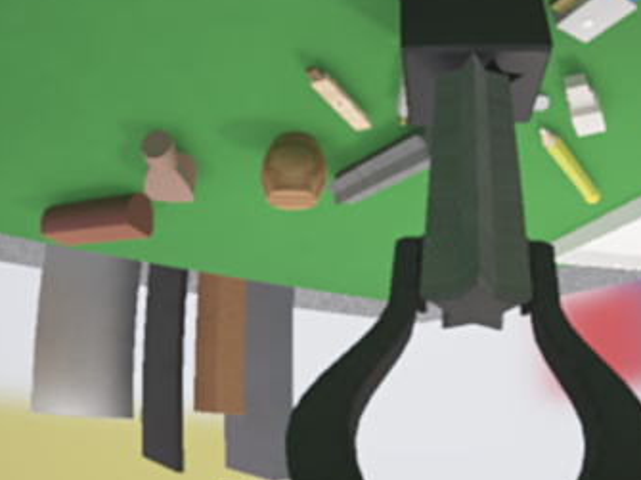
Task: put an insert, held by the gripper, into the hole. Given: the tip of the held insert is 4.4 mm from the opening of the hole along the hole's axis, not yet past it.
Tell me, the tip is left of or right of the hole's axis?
left
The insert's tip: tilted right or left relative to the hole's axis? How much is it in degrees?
right, 2 degrees
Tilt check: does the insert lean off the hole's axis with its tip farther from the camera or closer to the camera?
farther
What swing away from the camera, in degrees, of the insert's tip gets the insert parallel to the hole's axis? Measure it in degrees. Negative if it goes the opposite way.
-22
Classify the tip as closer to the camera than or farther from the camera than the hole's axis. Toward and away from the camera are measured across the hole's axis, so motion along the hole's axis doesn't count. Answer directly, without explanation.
closer
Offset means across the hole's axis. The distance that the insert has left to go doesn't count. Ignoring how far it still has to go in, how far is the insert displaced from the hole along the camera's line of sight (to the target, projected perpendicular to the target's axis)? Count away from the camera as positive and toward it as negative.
-6.5 mm
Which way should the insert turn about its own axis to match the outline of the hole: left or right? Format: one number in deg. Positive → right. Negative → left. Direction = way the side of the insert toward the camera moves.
0
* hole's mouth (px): (489, 81)
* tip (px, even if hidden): (472, 82)
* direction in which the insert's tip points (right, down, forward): [0.06, -0.80, 0.60]
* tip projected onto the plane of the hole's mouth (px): (470, 71)
